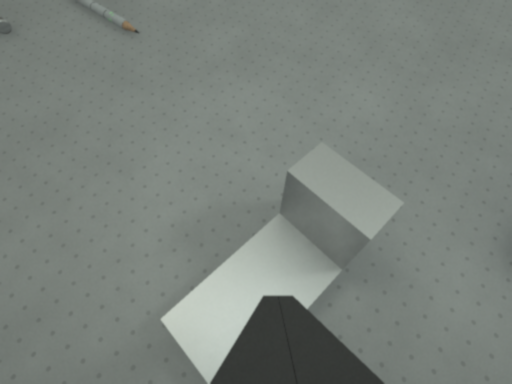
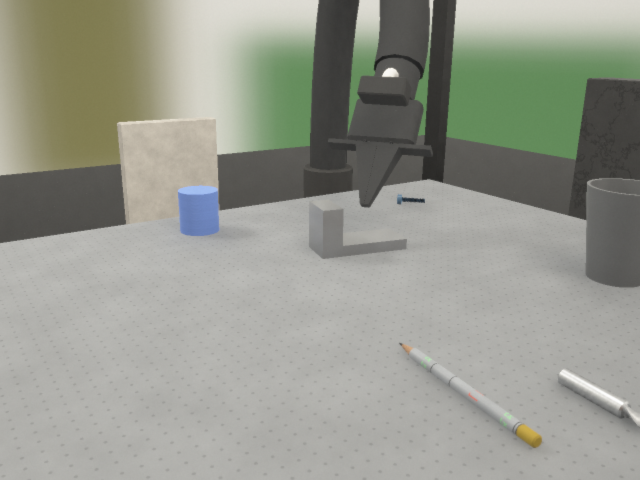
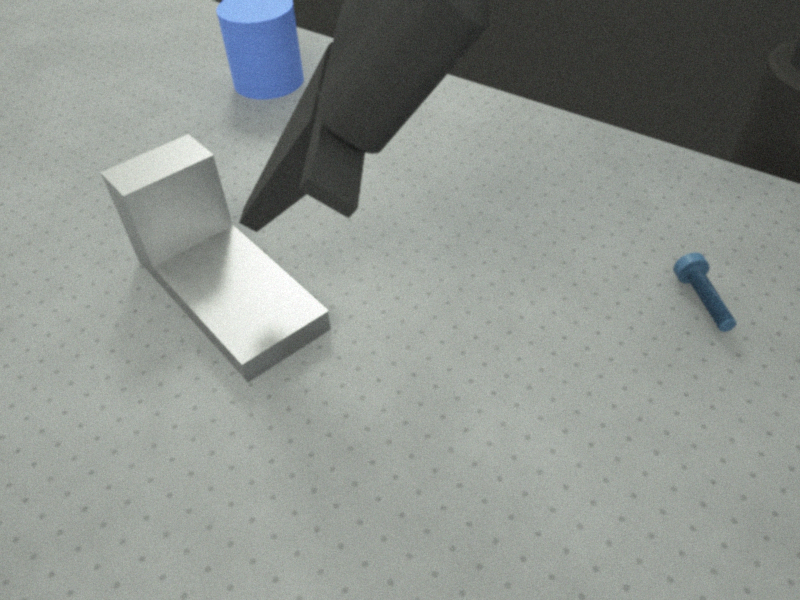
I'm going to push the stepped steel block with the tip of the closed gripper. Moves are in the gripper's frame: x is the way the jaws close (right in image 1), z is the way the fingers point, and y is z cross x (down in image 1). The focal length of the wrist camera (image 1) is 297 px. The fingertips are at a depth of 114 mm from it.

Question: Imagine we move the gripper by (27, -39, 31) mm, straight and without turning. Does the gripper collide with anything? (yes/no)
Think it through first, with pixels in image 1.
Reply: Path of the gripper's tip: (277, 304) to (331, 192)
Height above the table: 47 mm to 47 mm
After 39 mm, a finger hits the stepped steel block at (329, 214).
Answer: yes
